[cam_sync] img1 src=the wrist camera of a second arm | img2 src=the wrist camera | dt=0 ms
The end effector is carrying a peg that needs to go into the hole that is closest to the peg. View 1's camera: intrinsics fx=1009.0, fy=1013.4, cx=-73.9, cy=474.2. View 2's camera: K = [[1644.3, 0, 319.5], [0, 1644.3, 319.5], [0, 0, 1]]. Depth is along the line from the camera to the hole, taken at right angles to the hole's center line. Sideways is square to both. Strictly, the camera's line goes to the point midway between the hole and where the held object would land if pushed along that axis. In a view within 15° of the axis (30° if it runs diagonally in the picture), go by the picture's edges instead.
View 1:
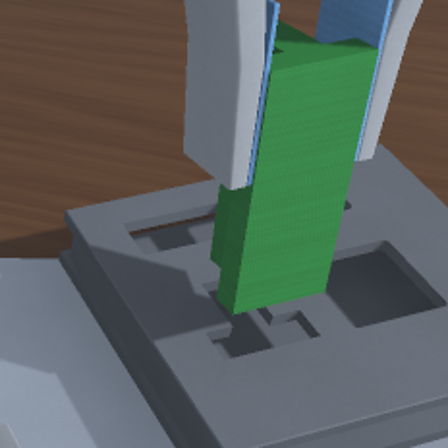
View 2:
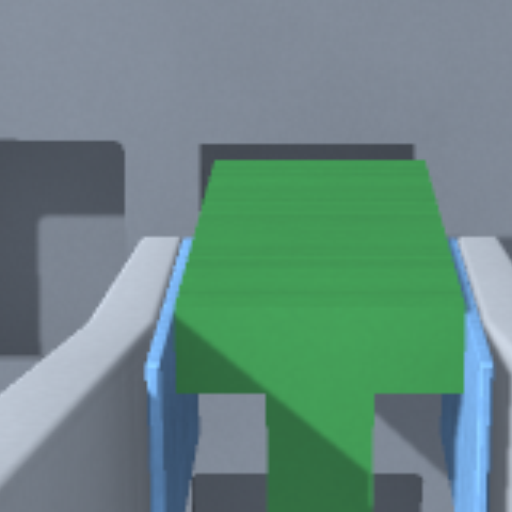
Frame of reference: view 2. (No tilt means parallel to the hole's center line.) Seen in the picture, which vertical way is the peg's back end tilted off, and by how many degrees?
Down, 9.9°

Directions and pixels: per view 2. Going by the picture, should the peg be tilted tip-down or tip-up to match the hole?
tip-down

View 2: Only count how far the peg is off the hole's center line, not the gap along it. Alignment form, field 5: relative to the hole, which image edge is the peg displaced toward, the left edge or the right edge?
Right edge

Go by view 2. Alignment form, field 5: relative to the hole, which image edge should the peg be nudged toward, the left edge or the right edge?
Left edge

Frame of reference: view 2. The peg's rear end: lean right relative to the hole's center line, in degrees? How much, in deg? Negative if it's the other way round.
0.6
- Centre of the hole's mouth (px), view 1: [246, 312]
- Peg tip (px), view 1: [251, 278]
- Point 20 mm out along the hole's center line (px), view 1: [265, 253]
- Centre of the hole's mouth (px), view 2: [307, 251]
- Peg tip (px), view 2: [320, 260]
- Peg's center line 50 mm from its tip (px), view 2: [320, 402]
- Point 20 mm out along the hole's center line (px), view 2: [304, 268]
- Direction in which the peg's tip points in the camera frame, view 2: [0.00, -0.31, 0.95]
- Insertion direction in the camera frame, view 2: [0.01, -0.14, 0.99]
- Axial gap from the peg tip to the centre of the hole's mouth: 13 mm
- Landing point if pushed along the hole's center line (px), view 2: [321, 250]
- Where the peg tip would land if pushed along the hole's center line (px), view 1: [240, 314]
